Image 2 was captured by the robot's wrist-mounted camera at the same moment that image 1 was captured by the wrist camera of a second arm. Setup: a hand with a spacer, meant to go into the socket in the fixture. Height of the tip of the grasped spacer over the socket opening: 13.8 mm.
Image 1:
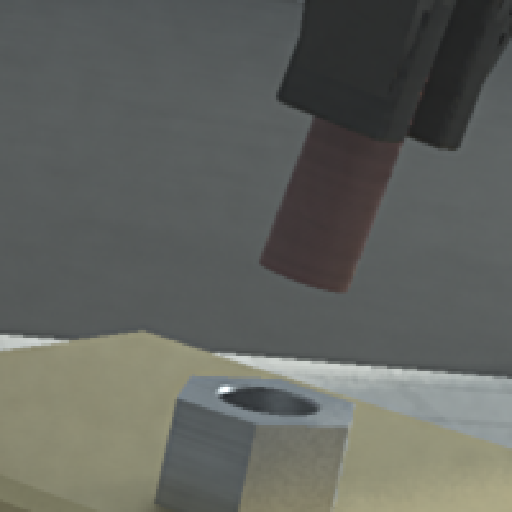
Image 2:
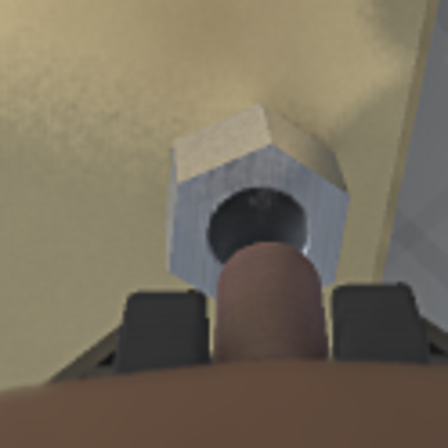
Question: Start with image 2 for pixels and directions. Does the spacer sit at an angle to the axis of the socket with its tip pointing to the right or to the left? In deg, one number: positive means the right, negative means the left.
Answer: 4
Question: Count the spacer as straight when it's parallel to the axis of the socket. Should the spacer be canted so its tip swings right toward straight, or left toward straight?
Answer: Left
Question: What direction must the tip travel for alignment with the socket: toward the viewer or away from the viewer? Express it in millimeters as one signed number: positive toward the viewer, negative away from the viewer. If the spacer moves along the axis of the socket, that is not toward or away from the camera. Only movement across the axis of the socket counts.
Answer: -0.9
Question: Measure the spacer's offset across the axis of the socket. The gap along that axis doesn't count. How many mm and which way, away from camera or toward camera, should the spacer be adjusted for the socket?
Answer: 0.9 mm away from the camera.
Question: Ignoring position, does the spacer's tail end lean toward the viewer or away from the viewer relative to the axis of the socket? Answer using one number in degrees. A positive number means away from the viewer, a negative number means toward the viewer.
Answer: -8
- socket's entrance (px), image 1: (268, 400)
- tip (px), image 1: (303, 276)
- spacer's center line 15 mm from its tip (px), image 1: (352, 146)
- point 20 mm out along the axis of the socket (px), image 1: (306, 218)
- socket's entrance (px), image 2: (258, 234)
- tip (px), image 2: (269, 291)
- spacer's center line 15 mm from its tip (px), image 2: (271, 356)
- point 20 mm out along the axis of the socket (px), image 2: (278, 331)
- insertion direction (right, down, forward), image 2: [-0.10, -0.53, 0.84]
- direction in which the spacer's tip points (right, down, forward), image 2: [-0.01, -0.42, 0.91]
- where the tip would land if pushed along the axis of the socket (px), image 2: (255, 227)
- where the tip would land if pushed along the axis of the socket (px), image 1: (276, 402)
